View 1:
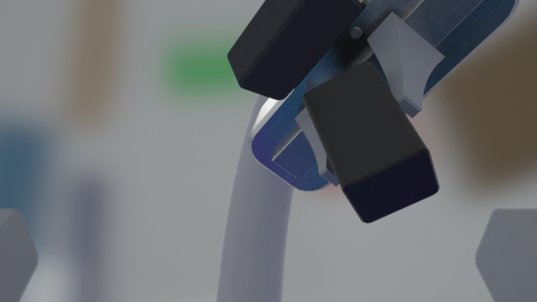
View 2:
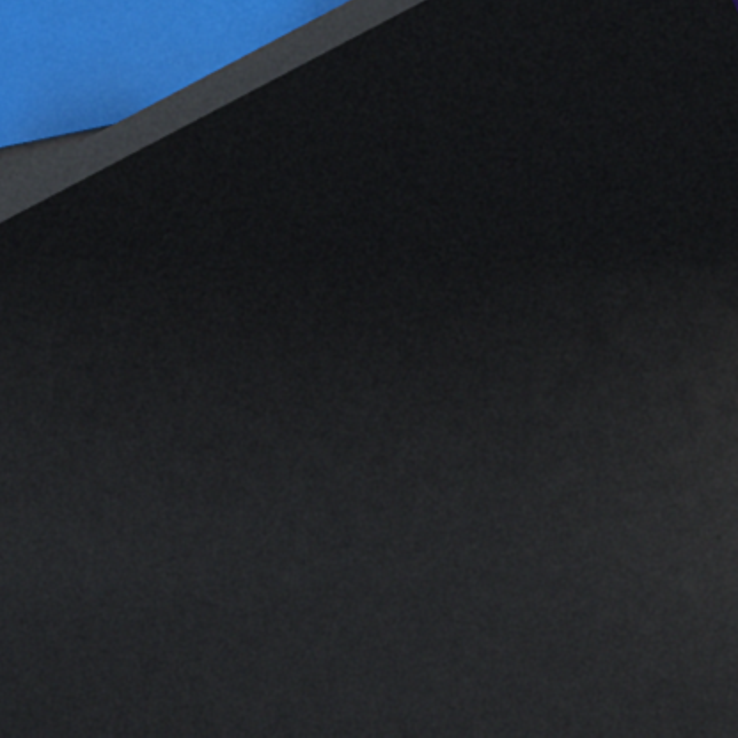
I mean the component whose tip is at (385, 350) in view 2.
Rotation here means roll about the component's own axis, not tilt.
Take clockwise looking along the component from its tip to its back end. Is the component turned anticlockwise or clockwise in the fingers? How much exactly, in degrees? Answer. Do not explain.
27.3° clockwise
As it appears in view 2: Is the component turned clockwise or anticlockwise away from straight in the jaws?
anticlockwise
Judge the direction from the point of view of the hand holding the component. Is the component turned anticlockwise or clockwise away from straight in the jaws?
anticlockwise
